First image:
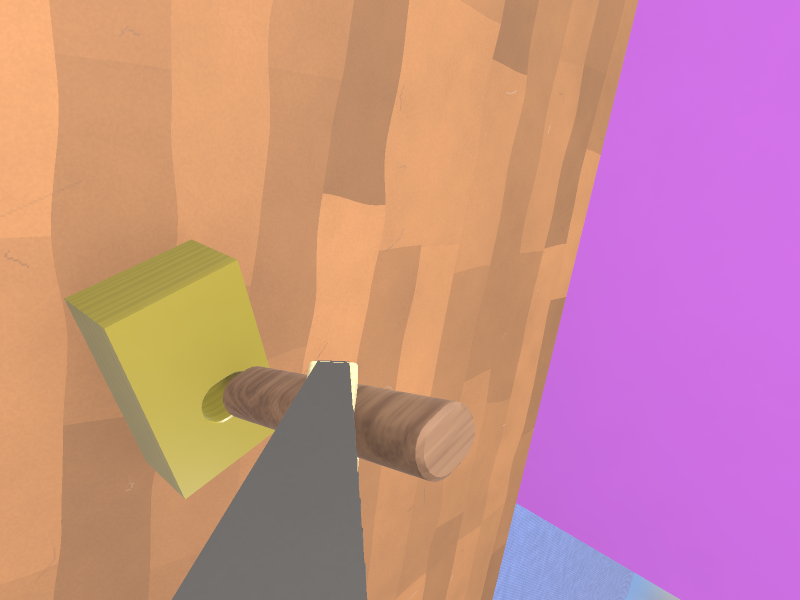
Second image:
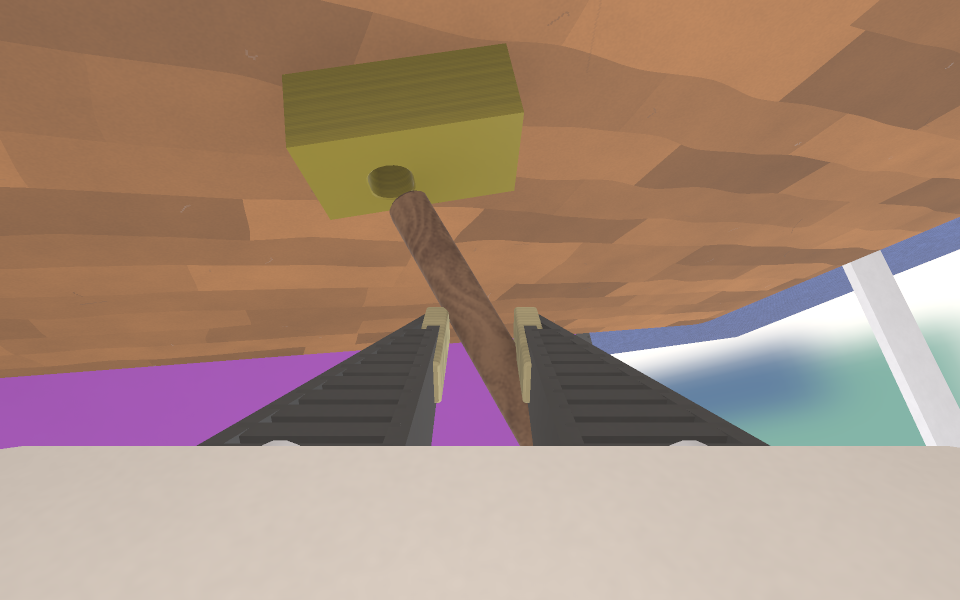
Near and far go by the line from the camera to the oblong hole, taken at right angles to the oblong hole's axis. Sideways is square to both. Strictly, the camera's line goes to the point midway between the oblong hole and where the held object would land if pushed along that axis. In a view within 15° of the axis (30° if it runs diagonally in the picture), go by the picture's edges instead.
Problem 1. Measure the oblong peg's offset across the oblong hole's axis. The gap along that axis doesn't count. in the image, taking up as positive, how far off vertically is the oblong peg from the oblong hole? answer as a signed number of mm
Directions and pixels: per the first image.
+3.7 mm

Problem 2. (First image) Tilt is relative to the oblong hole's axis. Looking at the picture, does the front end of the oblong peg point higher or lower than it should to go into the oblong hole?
lower

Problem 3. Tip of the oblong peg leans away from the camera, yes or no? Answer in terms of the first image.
Yes
